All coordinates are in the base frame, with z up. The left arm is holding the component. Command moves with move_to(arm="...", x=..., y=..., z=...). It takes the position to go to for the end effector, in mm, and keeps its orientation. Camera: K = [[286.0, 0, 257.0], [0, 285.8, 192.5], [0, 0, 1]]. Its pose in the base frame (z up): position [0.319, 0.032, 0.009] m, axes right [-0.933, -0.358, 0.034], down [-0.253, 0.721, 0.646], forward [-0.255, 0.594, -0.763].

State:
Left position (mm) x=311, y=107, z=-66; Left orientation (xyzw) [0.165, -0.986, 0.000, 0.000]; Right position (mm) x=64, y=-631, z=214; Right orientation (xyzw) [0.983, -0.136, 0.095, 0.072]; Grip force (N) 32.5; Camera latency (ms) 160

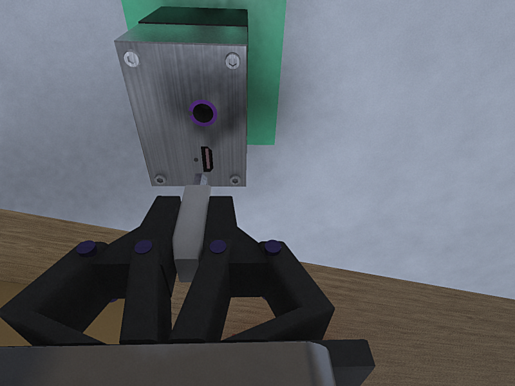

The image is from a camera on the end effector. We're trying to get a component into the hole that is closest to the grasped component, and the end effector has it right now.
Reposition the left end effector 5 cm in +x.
move_to(arm="left", x=361, y=107, z=-66)

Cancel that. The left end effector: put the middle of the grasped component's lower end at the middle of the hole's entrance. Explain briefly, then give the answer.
Now at x=311, y=107, z=-66
Move by x=0, y=0, z=-20
x: 311 + 0 = 311
y: 107 + 0 = 107
z: -66 - 20 = -86
=> move_to(arm="left", x=311, y=107, z=-86)

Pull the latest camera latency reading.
160 ms
